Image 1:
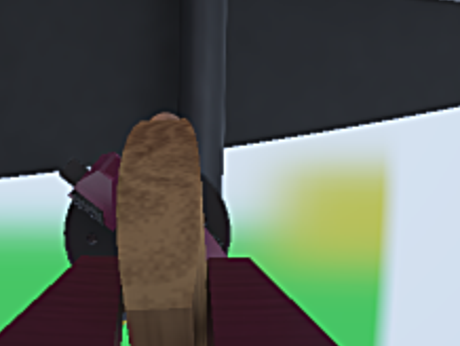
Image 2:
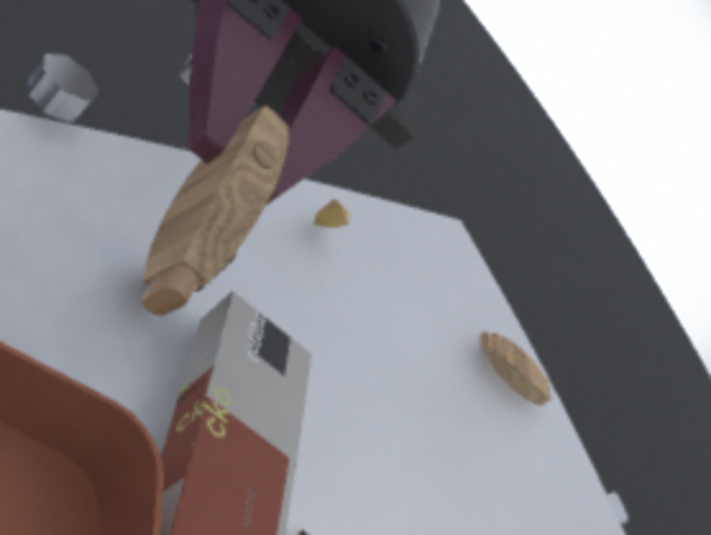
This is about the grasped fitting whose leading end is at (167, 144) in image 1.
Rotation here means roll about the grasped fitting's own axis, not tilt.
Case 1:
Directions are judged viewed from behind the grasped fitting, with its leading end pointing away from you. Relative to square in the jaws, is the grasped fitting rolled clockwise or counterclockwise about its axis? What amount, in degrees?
Counterclockwise, 5 deg
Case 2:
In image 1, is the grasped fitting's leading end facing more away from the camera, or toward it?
Away
